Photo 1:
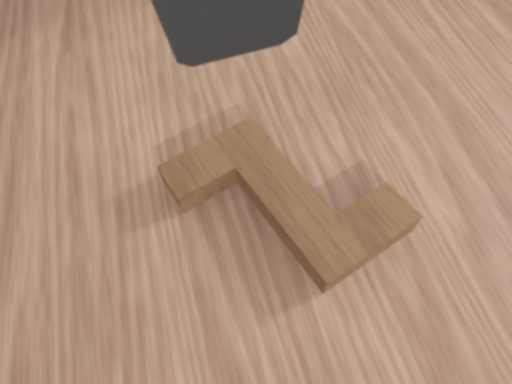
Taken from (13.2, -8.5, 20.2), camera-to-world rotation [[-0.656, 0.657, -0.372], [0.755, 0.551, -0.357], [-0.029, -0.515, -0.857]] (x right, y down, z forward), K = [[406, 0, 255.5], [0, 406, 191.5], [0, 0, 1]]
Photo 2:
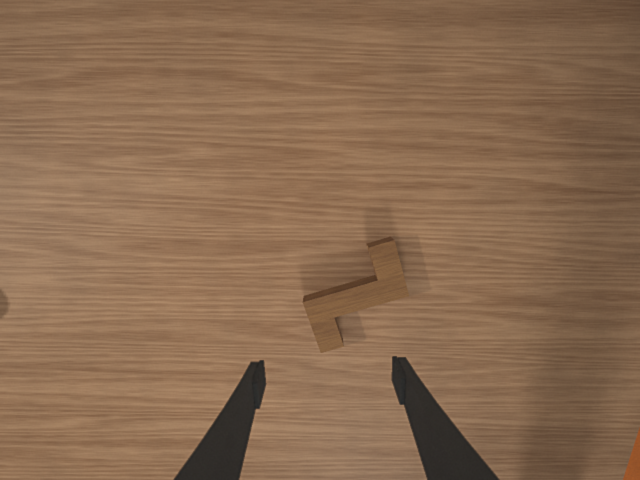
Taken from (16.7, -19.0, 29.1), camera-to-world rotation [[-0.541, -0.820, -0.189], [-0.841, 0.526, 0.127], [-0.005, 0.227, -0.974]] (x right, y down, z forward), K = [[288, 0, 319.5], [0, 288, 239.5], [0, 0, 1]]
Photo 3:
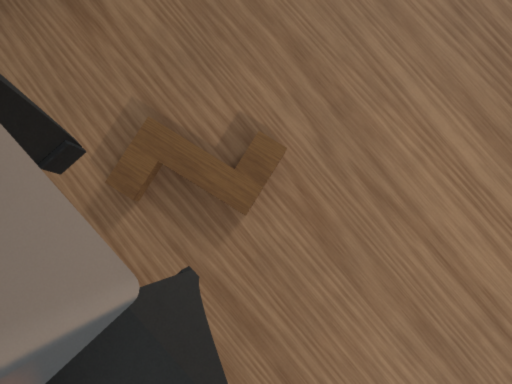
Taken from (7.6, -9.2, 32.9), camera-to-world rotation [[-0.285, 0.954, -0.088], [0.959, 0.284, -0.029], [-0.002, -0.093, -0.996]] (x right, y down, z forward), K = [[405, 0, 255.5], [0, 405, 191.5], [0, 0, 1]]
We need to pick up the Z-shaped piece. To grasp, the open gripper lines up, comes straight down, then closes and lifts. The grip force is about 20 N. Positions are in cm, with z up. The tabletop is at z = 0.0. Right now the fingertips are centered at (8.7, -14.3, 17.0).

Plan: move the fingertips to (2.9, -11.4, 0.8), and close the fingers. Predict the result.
It's held firmly, and lifts cleanly.

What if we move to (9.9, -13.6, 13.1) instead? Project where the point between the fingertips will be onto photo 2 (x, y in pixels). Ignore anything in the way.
(305, 318)

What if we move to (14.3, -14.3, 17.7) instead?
(257, 283)
